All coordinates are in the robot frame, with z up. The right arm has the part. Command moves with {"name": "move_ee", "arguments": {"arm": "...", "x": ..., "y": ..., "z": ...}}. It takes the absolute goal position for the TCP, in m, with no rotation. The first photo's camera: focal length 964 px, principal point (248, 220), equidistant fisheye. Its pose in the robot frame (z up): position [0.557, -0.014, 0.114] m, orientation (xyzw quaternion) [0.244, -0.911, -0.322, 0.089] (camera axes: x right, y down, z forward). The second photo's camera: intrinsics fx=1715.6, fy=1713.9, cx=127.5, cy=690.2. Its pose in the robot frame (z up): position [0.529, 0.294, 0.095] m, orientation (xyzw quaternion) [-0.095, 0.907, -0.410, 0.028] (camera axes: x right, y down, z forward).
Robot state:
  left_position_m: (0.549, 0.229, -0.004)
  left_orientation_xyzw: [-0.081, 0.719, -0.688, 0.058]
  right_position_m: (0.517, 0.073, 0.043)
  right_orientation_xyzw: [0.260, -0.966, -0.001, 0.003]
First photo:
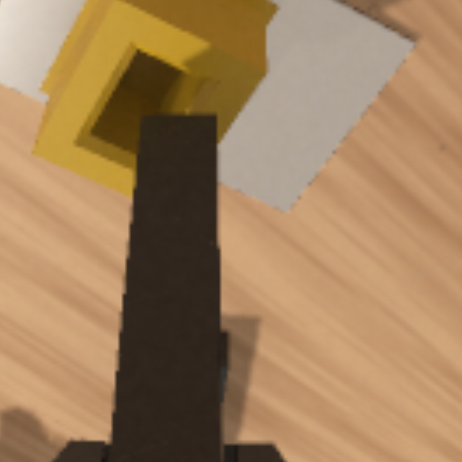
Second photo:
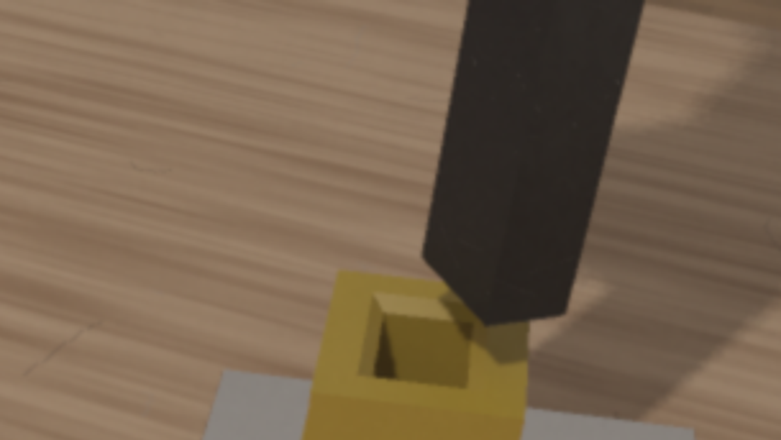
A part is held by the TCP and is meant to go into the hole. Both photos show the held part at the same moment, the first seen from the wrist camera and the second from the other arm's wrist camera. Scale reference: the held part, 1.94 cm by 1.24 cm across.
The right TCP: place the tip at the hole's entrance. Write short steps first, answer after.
Now at (0.517, 0.073, 0.043)
Move by (0.008, 0.000, -0.009)
x: 0.517 + 0.008 = 0.525
y: 0.073 + 0.000 = 0.073
z: 0.043 - 0.009 = 0.034
Answer: {"name": "move_ee", "arguments": {"arm": "right", "x": 0.525, "y": 0.073, "z": 0.034}}
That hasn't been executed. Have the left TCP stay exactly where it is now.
{"name": "move_ee", "arguments": {"arm": "left", "x": 0.549, "y": 0.229, "z": -0.004}}
